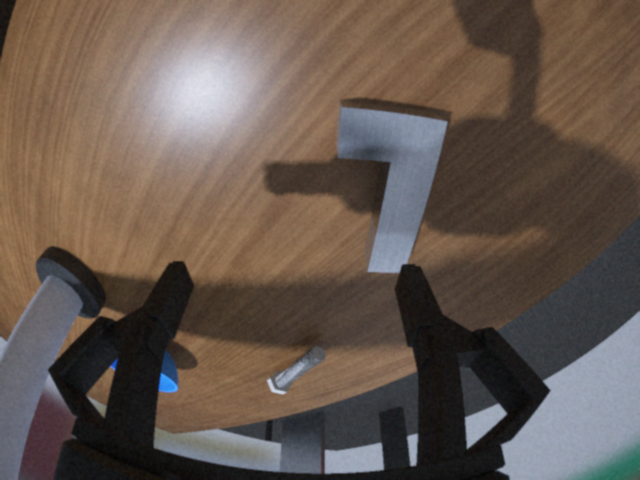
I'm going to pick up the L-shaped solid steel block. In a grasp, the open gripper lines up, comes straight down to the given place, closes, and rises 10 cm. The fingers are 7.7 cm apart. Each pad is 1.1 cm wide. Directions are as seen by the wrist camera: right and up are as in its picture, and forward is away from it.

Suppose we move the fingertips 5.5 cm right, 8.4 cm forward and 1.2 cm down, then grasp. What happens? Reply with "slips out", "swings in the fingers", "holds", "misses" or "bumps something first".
misses

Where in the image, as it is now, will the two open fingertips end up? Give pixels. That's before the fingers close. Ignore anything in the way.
(329, 277) and (438, 276)

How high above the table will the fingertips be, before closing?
1.0 cm

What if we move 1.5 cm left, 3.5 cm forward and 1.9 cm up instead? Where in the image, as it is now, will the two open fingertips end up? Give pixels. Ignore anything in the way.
(193, 228) and (346, 228)

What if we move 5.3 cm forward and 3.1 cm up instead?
(232, 206) and (370, 207)

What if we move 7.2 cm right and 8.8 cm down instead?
(370, 460) and (509, 431)

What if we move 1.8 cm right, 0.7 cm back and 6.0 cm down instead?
(241, 423) and (433, 419)
